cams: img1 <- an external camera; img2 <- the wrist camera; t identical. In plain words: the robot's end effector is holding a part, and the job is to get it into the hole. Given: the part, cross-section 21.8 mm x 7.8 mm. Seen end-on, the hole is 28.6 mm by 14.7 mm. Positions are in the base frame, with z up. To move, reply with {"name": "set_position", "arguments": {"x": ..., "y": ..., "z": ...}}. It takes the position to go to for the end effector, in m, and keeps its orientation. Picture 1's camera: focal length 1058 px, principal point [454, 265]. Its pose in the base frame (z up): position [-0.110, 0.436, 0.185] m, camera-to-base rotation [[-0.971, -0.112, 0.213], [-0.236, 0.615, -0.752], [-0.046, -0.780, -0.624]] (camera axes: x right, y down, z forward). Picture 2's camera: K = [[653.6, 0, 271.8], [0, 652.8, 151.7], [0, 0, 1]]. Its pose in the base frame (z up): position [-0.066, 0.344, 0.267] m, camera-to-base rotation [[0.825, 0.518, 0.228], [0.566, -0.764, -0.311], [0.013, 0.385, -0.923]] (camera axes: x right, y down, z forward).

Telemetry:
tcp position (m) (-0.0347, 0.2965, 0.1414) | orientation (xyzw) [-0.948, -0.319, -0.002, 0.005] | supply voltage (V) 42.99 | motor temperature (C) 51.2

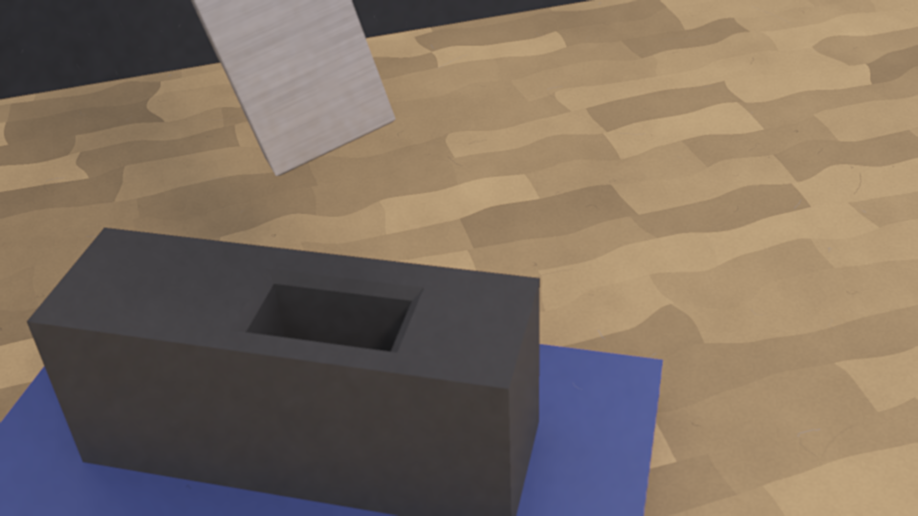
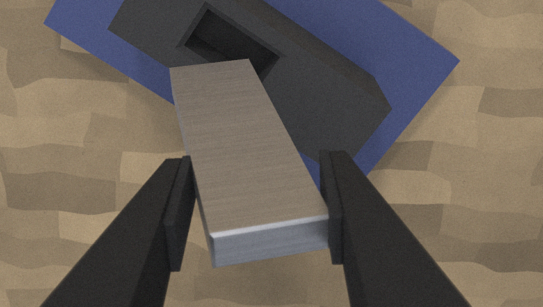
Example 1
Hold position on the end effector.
{"name": "set_position", "arguments": {"x": -0.0347, "y": 0.2965, "z": 0.1414}}

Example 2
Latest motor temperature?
51.2 C
